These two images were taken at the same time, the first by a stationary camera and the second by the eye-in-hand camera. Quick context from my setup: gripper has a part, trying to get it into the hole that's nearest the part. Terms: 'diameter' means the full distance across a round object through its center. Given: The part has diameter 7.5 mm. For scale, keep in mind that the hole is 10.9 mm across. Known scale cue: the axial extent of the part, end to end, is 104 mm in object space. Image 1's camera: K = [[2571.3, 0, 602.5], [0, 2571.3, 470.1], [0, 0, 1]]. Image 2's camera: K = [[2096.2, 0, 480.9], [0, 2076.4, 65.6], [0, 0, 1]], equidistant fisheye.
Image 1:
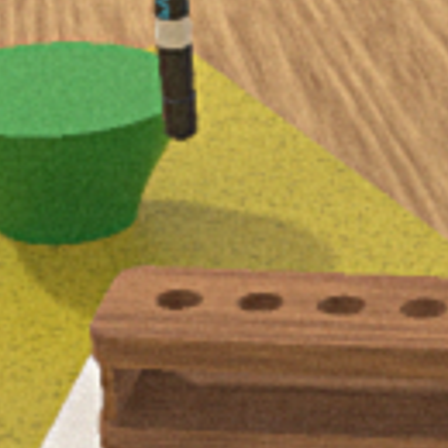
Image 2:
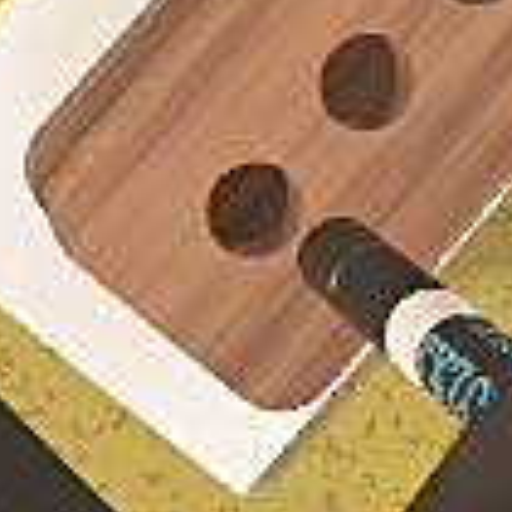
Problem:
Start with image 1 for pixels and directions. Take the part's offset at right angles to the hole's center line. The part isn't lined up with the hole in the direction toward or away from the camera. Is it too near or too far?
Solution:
Too far

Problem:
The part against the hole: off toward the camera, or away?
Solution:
away
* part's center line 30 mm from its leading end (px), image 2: (465, 362)
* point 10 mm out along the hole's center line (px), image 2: (276, 230)
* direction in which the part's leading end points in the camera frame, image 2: [-0.40, -0.20, 0.89]

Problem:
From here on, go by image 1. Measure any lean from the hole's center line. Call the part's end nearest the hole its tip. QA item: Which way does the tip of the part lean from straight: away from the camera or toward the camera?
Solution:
The tip leans 6° away from the camera.

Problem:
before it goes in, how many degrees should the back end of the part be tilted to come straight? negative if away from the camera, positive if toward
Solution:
-6°
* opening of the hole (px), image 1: (178, 299)
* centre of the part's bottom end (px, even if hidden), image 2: (333, 253)
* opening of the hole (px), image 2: (255, 210)
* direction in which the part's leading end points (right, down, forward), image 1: [-0.02, 0.82, 0.58]
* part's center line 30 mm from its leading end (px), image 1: (171, 8)
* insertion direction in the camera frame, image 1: [-0.01, 0.88, 0.48]
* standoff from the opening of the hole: 38 mm
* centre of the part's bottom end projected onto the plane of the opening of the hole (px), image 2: (245, 172)

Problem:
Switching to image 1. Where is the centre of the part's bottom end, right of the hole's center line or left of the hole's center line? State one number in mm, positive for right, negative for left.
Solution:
3

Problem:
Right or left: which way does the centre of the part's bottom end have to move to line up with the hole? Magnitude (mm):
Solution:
left, 3 mm
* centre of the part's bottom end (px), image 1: (181, 135)
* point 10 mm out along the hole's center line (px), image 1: (175, 258)
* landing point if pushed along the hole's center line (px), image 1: (192, 292)
